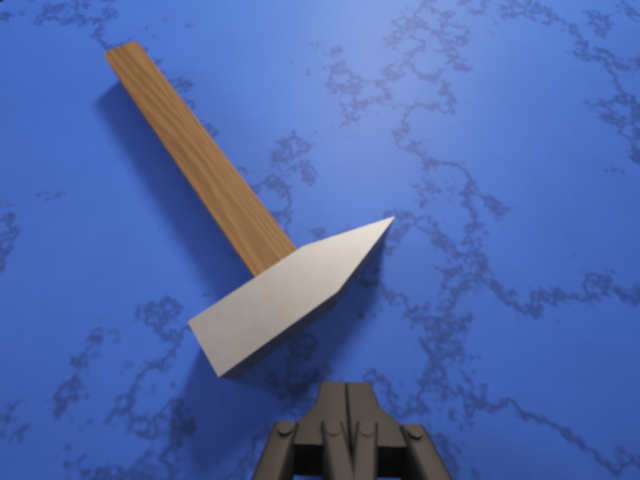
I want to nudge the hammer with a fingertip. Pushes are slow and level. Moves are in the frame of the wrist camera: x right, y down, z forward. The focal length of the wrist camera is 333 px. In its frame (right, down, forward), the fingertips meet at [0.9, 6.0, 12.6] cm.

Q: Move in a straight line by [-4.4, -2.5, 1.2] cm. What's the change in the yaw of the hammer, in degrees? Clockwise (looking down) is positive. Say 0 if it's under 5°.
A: 27
